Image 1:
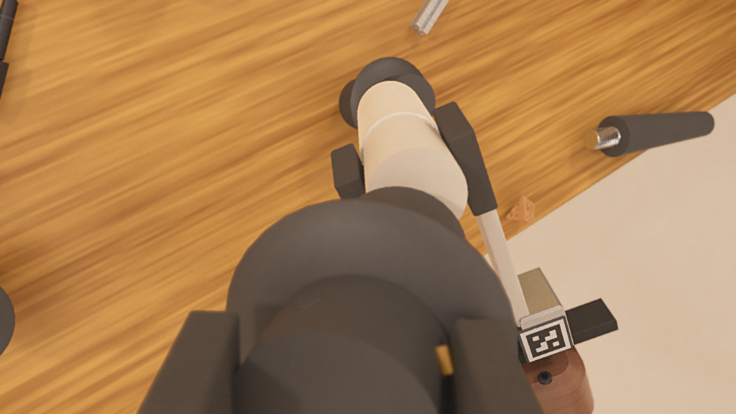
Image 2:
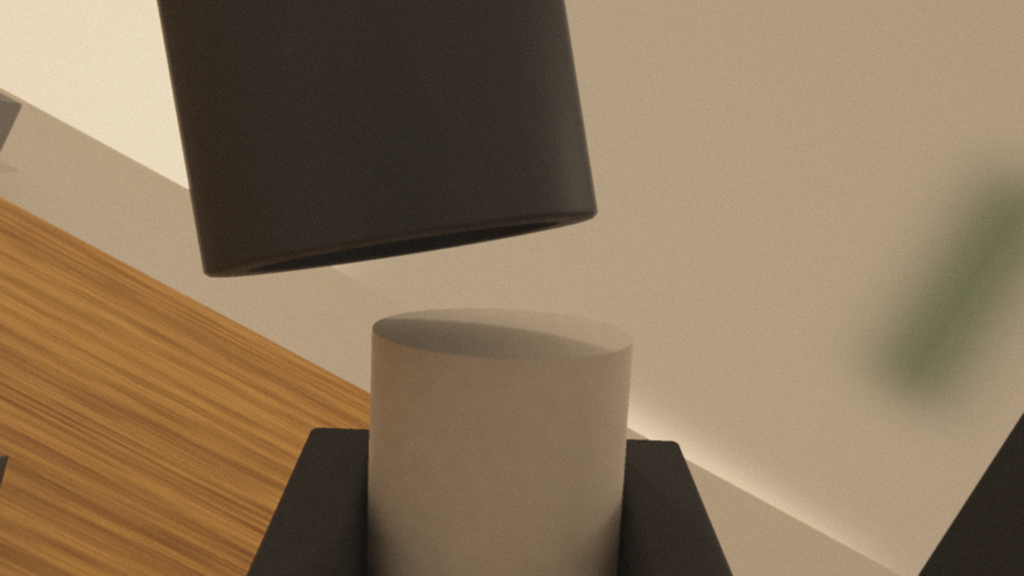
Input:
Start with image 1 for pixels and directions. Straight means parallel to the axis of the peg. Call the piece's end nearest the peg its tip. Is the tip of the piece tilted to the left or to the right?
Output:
The tip is tilted to the right.
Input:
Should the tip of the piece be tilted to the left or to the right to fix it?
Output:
The tip should be tilted to the left.
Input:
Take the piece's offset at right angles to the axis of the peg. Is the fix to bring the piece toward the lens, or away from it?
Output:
Toward the lens, 9.3 mm.
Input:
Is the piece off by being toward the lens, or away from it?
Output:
Away from the lens, 9.3 mm.
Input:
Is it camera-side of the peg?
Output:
No.
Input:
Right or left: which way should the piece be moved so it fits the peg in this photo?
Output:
right
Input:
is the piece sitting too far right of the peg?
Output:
no
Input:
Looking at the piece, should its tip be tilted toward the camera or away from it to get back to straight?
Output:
toward
